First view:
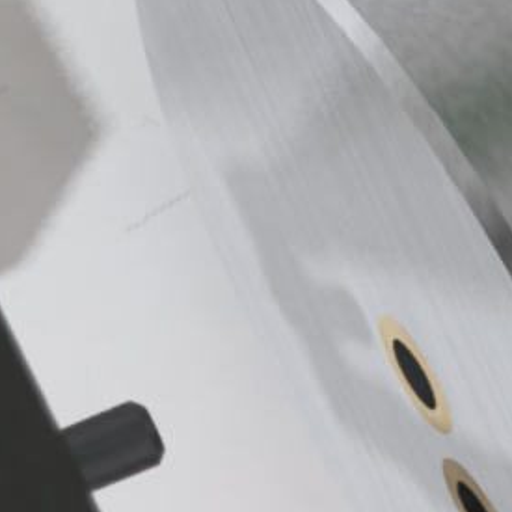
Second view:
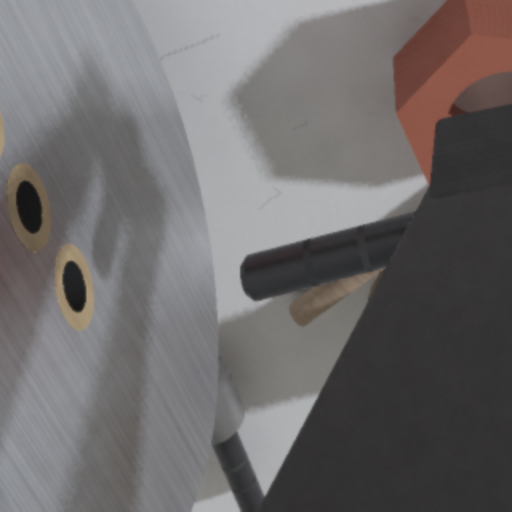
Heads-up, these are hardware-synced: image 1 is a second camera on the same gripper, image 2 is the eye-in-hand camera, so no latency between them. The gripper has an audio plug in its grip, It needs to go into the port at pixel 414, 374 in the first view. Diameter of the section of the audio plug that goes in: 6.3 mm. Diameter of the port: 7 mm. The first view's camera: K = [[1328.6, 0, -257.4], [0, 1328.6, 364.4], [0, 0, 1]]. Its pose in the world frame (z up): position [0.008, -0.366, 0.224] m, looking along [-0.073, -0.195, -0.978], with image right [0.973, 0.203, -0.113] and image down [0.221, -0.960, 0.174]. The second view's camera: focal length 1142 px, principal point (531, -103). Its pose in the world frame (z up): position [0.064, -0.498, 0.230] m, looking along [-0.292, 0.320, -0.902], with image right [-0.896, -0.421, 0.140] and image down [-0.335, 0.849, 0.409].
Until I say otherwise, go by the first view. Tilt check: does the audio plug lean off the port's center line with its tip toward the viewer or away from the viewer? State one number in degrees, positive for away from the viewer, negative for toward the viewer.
1
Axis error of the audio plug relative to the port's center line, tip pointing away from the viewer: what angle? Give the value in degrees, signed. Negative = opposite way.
1
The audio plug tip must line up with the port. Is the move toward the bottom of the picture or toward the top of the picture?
Down
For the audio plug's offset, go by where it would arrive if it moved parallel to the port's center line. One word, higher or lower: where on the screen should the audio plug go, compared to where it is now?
lower
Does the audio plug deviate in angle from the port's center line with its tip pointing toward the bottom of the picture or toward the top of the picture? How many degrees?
Down, 2 degrees
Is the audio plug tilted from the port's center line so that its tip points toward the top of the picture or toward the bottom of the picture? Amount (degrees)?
Down, 2 degrees
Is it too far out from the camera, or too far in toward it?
Too far in toward the camera, 3.3 mm.
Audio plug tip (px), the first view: (154, 428)
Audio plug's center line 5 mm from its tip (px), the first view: (101, 450)
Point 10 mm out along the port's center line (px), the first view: (304, 422)
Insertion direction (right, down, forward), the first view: [0.88, -0.43, -0.18]
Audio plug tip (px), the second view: (245, 279)
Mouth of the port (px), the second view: (74, 286)
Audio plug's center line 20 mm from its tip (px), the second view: (387, 242)
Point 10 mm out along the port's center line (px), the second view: (146, 265)
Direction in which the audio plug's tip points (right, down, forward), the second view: [-0.97, 0.24, -0.04]
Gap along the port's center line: 21.9 mm
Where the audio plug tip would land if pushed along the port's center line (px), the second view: (88, 325)
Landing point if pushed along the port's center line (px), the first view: (395, 319)
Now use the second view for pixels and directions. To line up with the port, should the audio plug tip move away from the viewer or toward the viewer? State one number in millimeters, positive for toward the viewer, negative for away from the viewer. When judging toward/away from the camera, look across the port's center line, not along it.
2.2
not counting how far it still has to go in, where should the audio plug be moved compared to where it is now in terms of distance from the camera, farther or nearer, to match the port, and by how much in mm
nearer, 2.2 mm
